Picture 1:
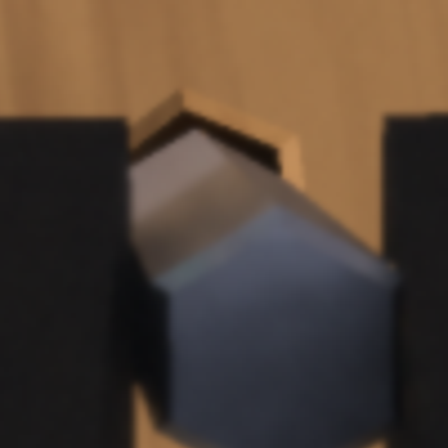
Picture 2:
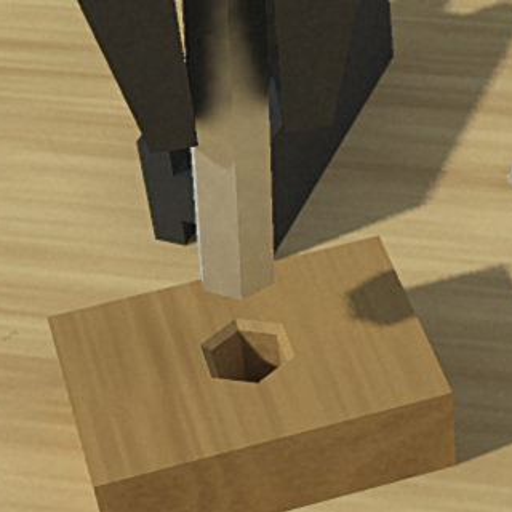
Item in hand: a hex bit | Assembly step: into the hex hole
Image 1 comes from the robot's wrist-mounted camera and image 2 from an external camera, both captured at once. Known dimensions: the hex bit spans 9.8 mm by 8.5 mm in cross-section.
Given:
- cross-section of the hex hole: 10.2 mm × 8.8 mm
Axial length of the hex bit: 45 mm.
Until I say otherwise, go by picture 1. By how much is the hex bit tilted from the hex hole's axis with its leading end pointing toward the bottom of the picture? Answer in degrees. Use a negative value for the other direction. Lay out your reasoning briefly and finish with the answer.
Leading end at (196, 235)
30 mm back along its center line: (247, 307)
If it were straight, that would be at (183, 314)
The difference has a component of 7.0 px toward the top of the picture
At about 26.89 px/mm, that's 7.0 / 26.89 = 0.3 mm
Its tail end leans asin(0.3 / 30) = 1° that way, so its leading end points toward the bottom of the picture
=> 1
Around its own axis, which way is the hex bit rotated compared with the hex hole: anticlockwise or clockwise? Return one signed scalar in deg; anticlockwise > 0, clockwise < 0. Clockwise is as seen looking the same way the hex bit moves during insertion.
-7
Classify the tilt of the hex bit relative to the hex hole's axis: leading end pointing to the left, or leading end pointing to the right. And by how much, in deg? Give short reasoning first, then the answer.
Leading end at (196, 235)
30 mm back along its center line: (247, 307)
If it were straight, that would be at (183, 314)
The difference has a component of 64.1 px to the right
At about 26.77 px/mm, that's 64.1 / 26.77 = 2.4 mm
Its tail end leans asin(2.4 / 30) = 5° that way, so its leading end points to the left
=> left, 5°
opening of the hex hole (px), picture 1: (198, 211)
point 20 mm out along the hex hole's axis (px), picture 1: (190, 252)
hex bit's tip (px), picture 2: (236, 277)
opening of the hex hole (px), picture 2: (247, 350)
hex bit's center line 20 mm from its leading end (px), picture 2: (230, 144)
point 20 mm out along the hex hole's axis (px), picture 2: (228, 230)
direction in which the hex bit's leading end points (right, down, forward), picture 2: [-0.03, 0.69, 0.72]
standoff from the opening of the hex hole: 12.5 mm
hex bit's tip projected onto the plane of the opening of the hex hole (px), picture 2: (248, 350)
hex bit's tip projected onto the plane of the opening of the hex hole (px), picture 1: (200, 211)
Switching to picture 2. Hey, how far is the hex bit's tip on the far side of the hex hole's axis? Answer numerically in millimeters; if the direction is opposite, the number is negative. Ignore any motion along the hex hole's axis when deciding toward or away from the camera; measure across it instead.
0.0
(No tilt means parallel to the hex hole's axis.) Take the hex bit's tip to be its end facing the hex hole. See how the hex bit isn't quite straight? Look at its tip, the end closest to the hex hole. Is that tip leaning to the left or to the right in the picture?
Left
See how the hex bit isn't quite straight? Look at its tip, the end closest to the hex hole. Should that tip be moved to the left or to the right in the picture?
Right
